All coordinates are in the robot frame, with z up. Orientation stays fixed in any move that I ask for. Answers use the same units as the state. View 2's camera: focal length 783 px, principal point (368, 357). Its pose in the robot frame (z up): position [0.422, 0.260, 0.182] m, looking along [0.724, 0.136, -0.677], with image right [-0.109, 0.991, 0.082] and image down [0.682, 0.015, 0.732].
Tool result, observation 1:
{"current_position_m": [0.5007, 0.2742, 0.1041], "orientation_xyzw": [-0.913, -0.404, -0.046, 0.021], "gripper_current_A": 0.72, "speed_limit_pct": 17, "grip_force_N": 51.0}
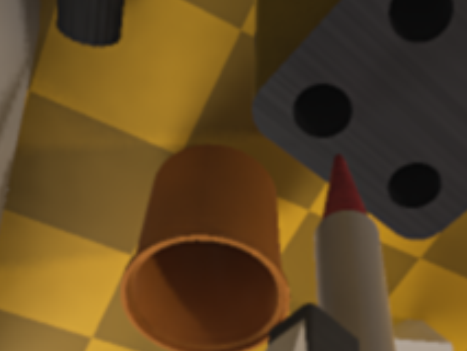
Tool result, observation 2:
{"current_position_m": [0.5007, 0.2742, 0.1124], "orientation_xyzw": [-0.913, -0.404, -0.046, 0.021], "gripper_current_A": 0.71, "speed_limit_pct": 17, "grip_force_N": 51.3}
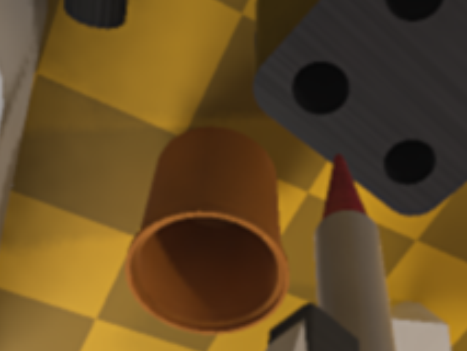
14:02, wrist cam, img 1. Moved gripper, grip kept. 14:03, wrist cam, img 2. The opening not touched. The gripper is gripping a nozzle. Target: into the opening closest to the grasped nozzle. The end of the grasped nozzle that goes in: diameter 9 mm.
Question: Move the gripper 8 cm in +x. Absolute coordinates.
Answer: [0.5807, 0.2742, 0.1124]
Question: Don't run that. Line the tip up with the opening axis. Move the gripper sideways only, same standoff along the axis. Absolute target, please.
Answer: [0.4945, 0.2711, 0.1124]
